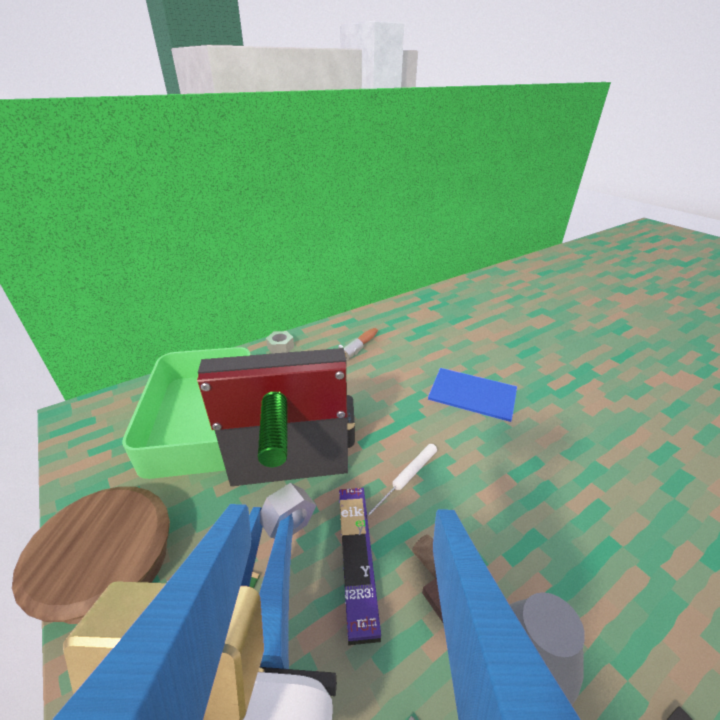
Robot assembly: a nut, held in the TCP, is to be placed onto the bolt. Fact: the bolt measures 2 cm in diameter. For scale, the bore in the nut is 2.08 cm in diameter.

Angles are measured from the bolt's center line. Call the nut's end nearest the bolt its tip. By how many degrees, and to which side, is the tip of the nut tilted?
31° to the left
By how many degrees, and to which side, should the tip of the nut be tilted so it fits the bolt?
31° to the right
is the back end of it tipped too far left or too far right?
right
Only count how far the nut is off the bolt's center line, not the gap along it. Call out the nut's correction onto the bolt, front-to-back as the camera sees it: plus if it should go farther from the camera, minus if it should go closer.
-35.8 mm
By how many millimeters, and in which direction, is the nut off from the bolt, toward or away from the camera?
35.8 mm away from the camera
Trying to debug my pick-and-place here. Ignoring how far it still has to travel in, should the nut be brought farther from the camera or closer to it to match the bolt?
Closer
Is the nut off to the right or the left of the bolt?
It's off to the right.
